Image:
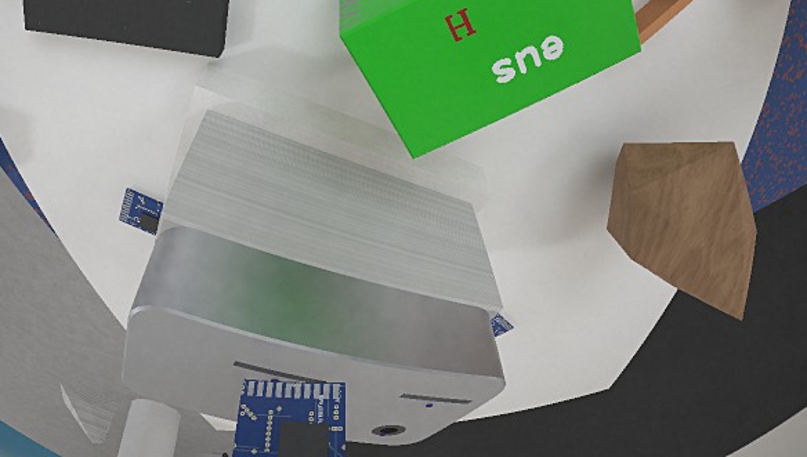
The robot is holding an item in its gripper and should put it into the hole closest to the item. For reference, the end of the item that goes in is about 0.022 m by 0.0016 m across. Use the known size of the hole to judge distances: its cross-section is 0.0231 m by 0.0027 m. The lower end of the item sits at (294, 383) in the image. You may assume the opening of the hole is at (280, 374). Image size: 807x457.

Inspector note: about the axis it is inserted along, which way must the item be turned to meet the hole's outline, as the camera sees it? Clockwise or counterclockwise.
clockwise

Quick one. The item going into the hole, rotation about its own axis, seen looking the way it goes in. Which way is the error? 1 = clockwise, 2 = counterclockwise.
2

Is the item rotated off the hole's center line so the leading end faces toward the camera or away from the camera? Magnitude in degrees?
0 deg

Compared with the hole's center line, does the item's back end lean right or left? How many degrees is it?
1 deg left

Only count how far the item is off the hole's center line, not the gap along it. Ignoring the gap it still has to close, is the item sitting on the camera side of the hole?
Yes

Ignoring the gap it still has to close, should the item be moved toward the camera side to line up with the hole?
No
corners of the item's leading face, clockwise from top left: (243, 378), (345, 382), (345, 385), (244, 381)
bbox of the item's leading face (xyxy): [243, 378, 345, 385]
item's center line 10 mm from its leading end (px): (290, 424)
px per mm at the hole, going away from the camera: 1.7
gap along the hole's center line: 6.8 mm
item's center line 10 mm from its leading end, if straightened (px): (291, 424)
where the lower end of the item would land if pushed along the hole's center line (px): (295, 356)
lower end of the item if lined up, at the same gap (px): (278, 399)
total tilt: 1 deg
